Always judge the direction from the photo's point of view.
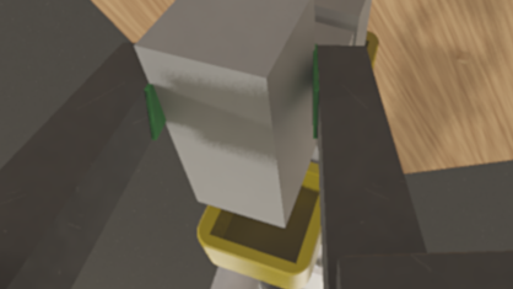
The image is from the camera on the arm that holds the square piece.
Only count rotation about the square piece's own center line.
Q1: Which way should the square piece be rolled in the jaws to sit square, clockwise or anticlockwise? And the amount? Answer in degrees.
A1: anticlockwise, 19°
